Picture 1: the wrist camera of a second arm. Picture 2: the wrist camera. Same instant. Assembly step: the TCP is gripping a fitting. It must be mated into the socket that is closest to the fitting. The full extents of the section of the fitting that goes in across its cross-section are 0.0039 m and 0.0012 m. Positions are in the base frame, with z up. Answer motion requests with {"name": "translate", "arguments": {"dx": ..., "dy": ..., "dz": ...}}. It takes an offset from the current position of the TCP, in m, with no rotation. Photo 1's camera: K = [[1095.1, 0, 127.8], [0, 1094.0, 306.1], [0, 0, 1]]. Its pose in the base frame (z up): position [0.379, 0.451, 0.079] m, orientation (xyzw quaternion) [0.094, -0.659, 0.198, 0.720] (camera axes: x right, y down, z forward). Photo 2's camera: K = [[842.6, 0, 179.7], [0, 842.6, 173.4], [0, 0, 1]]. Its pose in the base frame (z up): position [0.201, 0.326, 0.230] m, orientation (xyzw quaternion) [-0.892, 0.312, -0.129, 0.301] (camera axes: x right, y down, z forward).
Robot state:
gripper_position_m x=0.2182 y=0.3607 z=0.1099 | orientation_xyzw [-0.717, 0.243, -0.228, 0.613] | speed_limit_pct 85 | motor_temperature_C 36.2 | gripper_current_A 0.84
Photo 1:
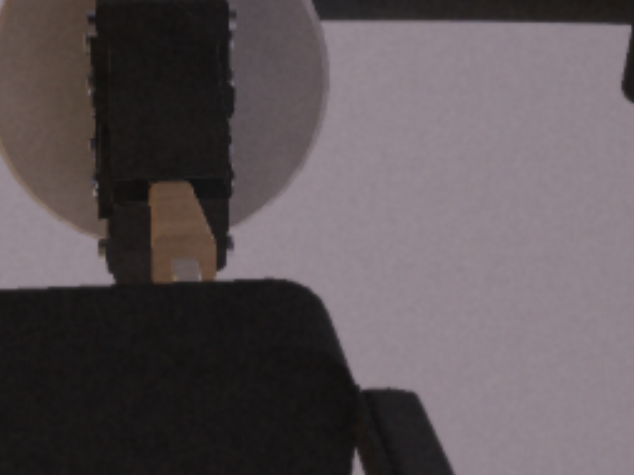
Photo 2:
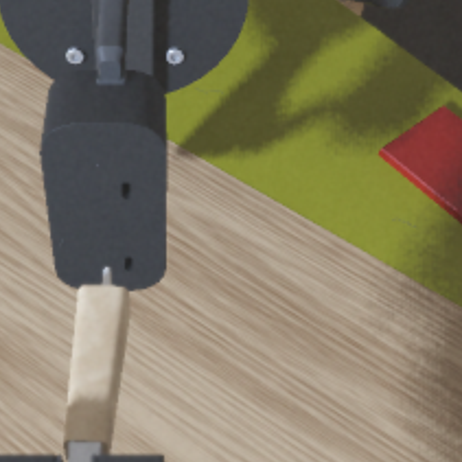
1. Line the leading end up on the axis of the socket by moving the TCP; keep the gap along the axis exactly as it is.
{"name": "translate", "arguments": {"dx": 0.0019, "dy": -0.0017, "dz": -0.0009}}
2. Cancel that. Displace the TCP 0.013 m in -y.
{"name": "translate", "arguments": {"dx": 0.0000, "dy": -0.0130, "dz": 0.0000}}
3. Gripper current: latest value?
0.84 A
